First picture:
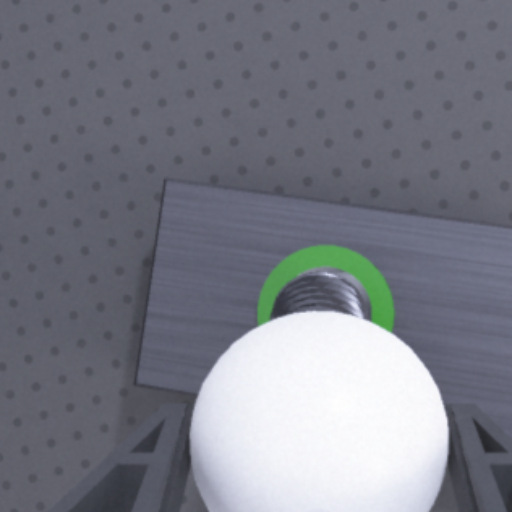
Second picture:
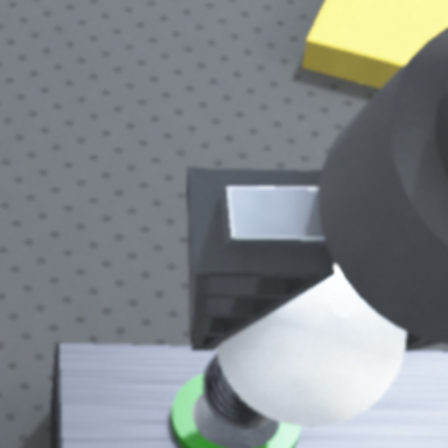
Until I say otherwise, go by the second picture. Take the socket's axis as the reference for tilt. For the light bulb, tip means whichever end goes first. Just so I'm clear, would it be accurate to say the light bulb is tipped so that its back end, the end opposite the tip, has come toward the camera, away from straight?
Yes
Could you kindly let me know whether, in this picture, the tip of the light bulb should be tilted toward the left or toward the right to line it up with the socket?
The tip should be tilted toward the right.
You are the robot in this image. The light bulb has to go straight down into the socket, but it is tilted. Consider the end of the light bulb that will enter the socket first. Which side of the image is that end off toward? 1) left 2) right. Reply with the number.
1
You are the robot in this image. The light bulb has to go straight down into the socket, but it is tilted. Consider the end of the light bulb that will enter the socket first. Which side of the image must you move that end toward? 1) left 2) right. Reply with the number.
2
